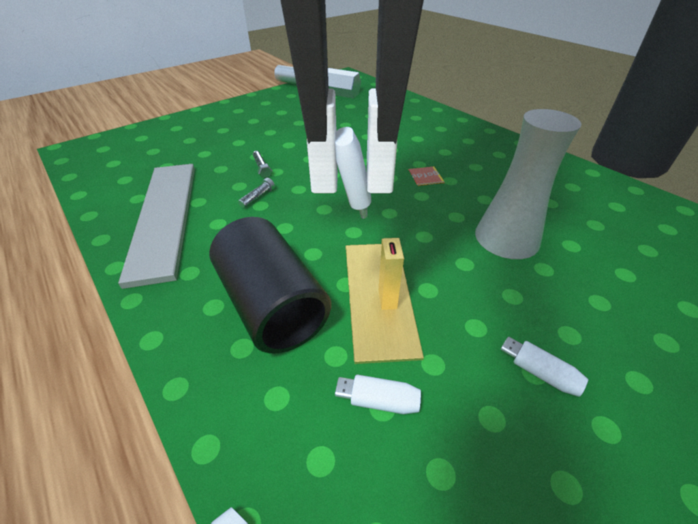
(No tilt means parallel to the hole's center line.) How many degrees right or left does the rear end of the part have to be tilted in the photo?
10.6° right.
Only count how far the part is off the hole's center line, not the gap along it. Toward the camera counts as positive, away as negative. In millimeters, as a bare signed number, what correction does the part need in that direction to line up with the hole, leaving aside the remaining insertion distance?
-11
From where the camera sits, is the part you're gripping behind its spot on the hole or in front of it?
In front
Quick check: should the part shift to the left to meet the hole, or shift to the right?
It should shift to the right.
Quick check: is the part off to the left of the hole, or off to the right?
It's off to the left.
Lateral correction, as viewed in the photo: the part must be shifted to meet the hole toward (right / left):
Right
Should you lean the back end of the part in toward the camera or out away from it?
away
